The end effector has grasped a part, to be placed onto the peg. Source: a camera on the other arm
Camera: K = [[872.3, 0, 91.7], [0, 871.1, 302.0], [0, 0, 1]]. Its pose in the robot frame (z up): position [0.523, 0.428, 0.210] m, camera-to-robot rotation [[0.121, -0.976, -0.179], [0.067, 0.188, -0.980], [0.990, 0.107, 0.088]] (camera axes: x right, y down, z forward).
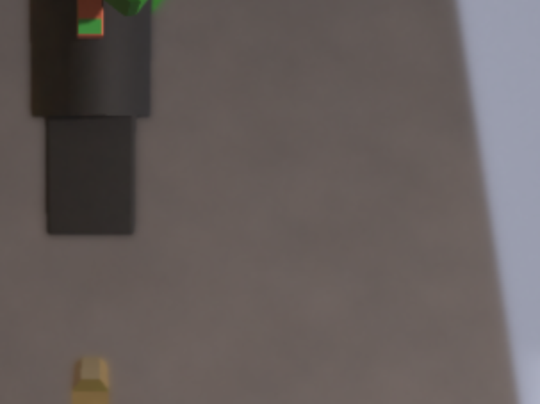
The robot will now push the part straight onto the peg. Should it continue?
Yes. It's lined up and straight, so guide it straight on.
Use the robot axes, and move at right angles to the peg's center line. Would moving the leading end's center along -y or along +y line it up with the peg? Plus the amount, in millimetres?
0.0 mm
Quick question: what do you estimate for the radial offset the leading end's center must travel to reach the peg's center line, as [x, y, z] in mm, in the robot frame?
[0.0, 0.0, 0.0]
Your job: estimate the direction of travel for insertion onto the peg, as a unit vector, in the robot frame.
[-0.99, 0.00, 0.12]
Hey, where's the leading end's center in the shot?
(90, 227)
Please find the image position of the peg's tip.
(90, 367)
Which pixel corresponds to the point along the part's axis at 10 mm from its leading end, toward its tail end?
(90, 120)
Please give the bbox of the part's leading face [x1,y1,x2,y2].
[44, 220, 136, 236]
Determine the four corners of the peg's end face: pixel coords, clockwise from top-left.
(82, 356), (99, 356), (100, 379), (81, 379)
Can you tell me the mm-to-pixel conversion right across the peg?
10.2
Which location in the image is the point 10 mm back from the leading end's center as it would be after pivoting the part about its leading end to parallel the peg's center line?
(90, 120)
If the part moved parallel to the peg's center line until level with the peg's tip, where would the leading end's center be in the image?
(90, 367)
